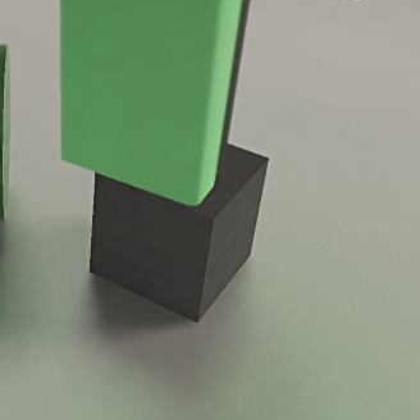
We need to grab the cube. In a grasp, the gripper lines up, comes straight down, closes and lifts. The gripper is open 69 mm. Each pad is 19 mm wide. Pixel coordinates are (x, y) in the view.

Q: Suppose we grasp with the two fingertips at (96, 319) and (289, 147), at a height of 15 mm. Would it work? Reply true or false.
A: true
